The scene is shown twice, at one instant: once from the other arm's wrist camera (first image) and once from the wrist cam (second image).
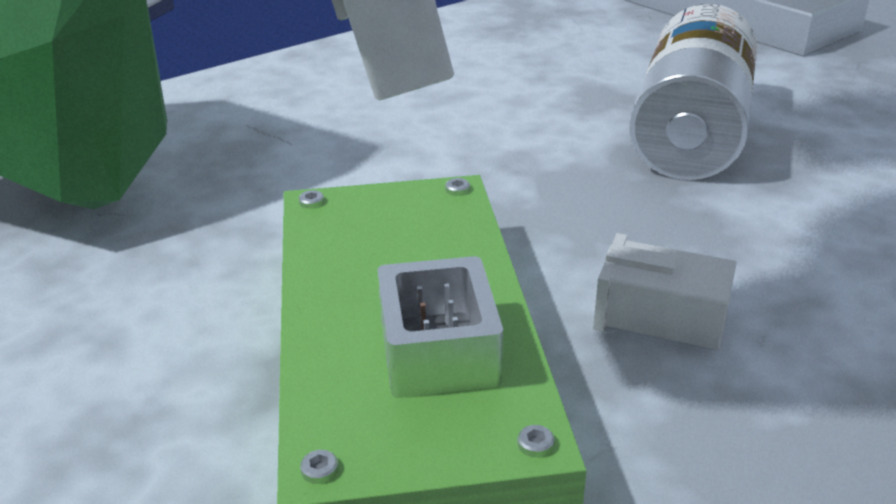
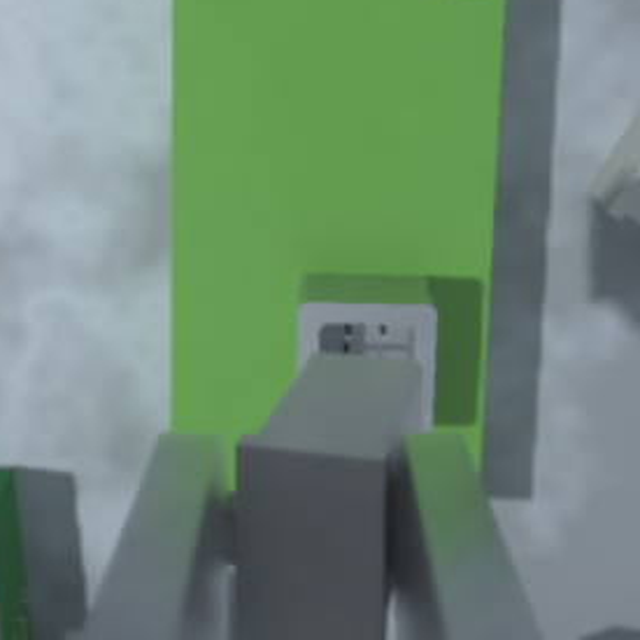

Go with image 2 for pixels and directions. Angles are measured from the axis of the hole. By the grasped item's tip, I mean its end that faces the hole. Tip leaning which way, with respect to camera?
Away from the camera.

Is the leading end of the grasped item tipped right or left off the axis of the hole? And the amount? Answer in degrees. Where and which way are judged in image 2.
12.8° right

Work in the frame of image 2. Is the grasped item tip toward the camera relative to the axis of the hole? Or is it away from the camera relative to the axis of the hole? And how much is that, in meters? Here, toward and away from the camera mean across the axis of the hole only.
0.0100 m toward

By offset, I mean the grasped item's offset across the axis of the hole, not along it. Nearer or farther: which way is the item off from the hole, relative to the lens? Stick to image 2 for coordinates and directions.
Nearer
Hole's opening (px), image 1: x=437, y=297
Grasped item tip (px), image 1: x=409, y=72
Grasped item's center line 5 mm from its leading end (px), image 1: x=399, y=37
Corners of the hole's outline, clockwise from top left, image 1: x=394, y=273, x=467, y=266, x=483, y=324, x=404, y=332
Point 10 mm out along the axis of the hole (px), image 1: x=435, y=240
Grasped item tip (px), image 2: x=363, y=428
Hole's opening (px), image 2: x=365, y=382
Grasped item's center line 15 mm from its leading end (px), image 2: x=328, y=506
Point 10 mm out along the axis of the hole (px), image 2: x=369, y=421
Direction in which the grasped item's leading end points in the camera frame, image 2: [0.23, -0.13, 0.96]
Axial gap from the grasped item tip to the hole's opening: 0.0313 m
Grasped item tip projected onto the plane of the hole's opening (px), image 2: x=352, y=302
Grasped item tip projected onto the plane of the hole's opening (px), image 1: x=417, y=261

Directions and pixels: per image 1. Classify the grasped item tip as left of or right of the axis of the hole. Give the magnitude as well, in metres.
0.0028 m left

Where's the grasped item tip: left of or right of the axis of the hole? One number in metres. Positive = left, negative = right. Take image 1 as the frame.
0.0028
